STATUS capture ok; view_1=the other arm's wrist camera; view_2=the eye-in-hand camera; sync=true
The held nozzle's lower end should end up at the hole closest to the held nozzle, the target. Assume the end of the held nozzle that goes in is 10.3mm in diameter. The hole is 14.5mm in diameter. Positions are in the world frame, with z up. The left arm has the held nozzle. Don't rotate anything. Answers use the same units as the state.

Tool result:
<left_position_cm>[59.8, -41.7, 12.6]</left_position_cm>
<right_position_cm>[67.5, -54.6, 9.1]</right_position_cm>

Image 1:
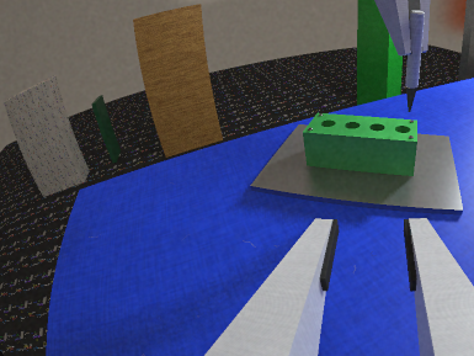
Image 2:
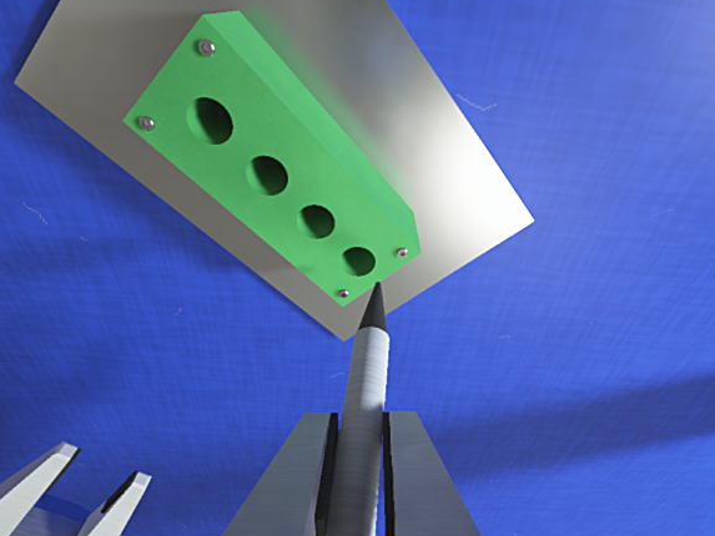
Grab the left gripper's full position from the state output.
[59.8, -41.7, 12.6]
